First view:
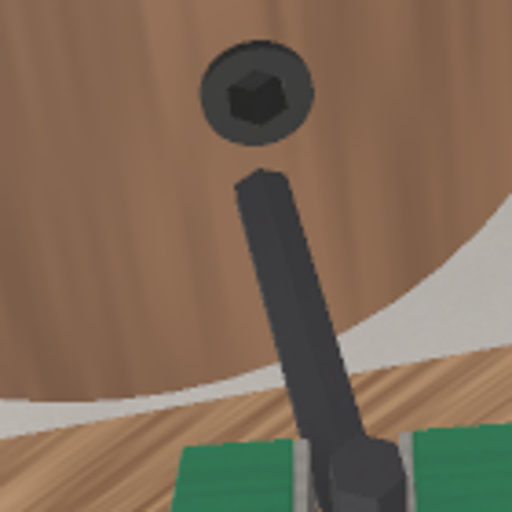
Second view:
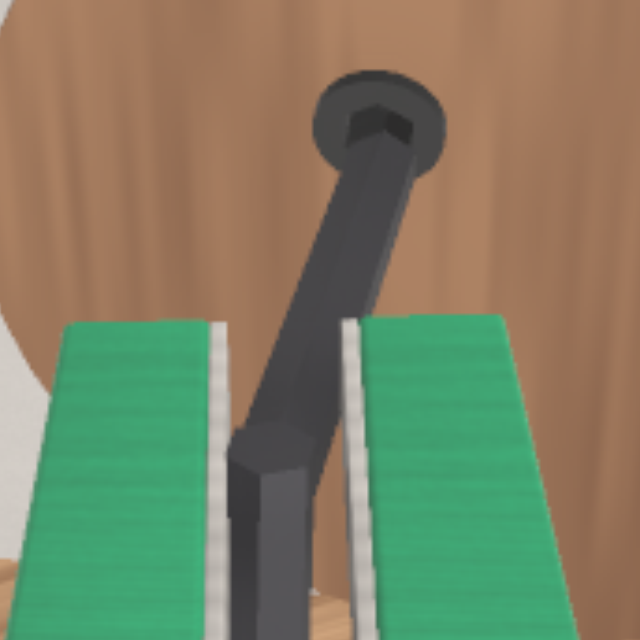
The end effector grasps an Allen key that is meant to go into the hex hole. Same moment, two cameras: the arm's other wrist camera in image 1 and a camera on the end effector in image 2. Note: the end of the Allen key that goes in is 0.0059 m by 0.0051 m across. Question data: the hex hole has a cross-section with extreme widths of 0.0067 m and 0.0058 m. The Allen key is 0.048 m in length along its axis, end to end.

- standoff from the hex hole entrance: 9.0 mm
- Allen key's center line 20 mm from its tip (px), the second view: (339, 286)
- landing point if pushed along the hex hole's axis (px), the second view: (396, 93)
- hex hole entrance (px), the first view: (258, 98)
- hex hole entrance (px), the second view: (378, 134)
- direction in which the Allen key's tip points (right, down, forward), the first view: [-0.24, -0.68, 0.69]
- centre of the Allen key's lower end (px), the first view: (260, 187)
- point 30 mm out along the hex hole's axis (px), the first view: (305, 275)
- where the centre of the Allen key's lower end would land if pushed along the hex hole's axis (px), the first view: (248, 138)
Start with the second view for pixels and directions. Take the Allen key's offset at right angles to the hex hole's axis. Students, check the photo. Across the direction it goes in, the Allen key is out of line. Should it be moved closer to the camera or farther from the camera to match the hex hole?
Farther
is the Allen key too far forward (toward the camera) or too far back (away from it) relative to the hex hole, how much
too far forward, 4.7 mm
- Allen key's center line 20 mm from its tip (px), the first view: (306, 344)
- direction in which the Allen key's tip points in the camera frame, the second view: [0.19, -0.37, 0.91]
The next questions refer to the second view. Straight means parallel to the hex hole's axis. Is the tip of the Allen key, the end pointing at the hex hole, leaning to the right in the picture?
Yes
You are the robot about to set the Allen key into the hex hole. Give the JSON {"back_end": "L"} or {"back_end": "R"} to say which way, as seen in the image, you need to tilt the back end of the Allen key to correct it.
{"back_end": "R"}
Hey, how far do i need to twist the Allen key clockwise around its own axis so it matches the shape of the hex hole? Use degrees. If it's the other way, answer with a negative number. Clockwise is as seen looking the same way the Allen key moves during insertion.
0
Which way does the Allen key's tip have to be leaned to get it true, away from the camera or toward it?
Toward
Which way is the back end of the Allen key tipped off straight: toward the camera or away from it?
The back end is tipped toward the camera.
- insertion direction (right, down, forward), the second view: [0.15, -0.55, 0.82]
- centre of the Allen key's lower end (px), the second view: (383, 161)
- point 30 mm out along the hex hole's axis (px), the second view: (329, 386)
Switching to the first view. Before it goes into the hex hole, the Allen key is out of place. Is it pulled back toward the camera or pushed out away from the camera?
Pushed out
